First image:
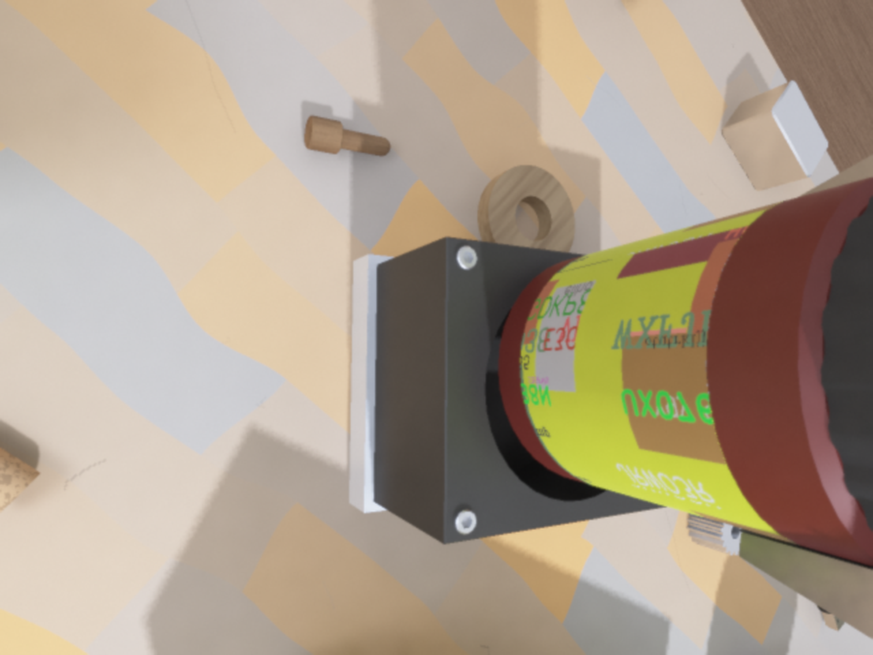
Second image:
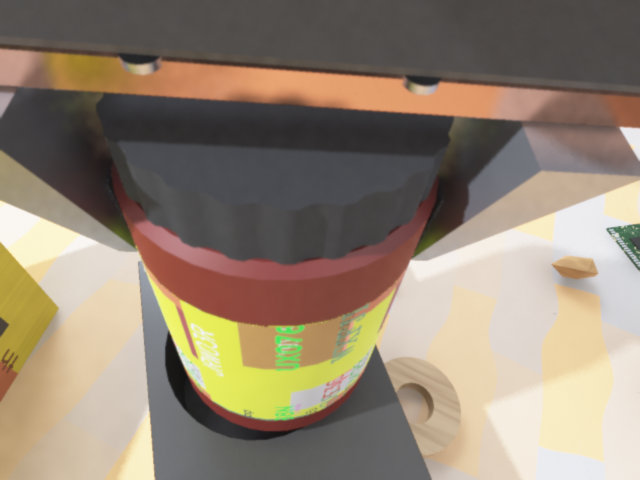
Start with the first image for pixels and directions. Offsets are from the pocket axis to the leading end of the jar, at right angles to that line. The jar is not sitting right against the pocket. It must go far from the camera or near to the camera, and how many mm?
Near to the camera, by 1 mm.
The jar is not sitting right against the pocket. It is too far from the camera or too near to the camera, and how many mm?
Too far from the camera, by 1 mm.
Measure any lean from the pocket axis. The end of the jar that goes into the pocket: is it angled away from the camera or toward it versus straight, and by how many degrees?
Away from the camera, 4°
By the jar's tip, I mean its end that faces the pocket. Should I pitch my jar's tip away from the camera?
No.
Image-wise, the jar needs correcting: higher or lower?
Lower
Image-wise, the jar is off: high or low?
High
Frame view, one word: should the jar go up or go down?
down
